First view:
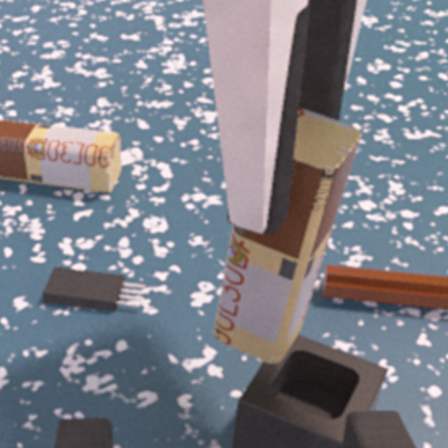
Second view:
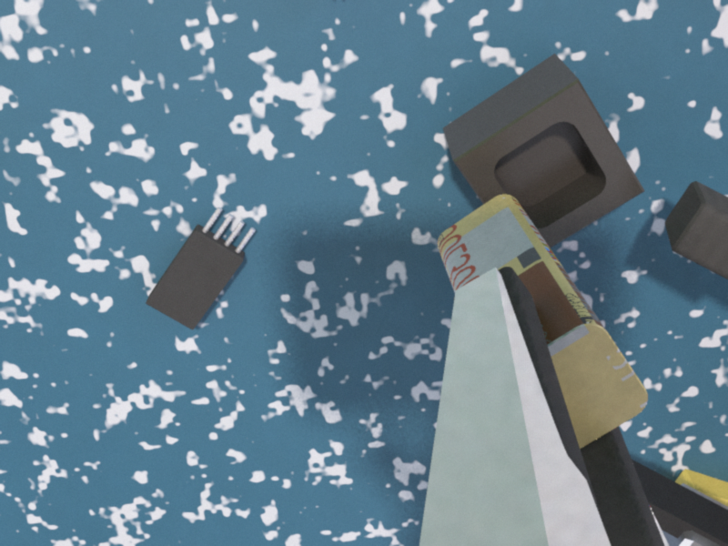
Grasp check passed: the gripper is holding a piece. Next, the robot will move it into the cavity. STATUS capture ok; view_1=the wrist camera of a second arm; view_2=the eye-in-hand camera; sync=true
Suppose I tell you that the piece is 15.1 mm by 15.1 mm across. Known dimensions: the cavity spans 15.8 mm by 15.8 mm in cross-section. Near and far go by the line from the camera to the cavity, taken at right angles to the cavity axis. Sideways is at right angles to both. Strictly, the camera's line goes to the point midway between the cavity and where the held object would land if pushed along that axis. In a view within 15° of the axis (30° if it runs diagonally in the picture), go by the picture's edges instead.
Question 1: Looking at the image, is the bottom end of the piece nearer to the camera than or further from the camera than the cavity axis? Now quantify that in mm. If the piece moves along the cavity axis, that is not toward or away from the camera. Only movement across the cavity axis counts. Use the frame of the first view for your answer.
Further, 2.7 mm
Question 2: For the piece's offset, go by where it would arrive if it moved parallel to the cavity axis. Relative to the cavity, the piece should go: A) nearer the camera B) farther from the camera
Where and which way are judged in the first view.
A
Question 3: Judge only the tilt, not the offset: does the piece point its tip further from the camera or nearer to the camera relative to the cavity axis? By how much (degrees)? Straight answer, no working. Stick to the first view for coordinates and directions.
Further, 0.3°
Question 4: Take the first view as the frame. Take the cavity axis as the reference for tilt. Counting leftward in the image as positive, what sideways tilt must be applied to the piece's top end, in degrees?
4.2°
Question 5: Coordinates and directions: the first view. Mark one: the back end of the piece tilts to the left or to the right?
right
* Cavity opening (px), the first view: [315, 383]
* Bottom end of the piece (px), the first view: [258, 329]
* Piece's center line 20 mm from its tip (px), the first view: [276, 255]
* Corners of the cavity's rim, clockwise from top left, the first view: [294, 346], [363, 372], [338, 423], [265, 393]
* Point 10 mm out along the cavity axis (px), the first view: [323, 350]
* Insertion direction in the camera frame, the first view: [-0.01, 0.70, 0.71]
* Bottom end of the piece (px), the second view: [493, 247]
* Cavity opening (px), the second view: [550, 176]
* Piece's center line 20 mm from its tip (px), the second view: [521, 300]
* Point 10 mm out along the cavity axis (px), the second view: [563, 199]
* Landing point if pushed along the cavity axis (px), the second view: [485, 223]
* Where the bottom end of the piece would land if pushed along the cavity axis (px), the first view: [253, 361]
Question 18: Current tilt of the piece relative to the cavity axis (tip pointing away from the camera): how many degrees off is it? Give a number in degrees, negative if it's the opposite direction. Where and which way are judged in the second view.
+1.5
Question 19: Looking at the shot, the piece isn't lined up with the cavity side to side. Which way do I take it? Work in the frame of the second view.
Right
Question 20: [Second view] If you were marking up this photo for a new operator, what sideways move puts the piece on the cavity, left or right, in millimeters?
Right, 13.5 mm
